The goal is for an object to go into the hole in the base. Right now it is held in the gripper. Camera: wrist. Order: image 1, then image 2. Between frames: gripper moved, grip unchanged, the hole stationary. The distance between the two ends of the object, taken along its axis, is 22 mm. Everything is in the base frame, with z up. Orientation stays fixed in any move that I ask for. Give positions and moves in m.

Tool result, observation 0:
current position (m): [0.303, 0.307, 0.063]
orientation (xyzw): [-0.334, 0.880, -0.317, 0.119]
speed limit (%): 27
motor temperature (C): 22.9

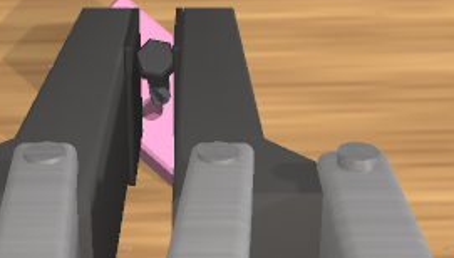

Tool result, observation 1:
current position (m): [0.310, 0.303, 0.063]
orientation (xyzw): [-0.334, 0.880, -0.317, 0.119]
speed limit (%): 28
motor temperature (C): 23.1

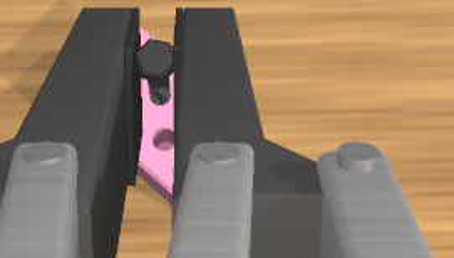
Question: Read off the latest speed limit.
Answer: 28%

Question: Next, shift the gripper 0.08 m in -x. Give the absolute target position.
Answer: [0.230, 0.303, 0.063]

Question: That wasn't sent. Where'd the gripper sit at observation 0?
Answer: [0.303, 0.307, 0.063]
